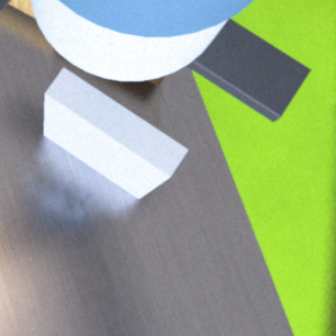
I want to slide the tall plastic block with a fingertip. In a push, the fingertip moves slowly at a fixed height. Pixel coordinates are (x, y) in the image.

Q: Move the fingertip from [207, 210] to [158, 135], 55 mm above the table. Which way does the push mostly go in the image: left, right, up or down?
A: up

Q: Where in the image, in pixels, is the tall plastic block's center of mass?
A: [105, 141]

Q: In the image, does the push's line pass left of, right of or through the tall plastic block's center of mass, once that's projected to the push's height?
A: Right of it

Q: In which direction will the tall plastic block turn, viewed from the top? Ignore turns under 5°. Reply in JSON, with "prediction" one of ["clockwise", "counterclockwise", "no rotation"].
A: {"prediction": "counterclockwise"}
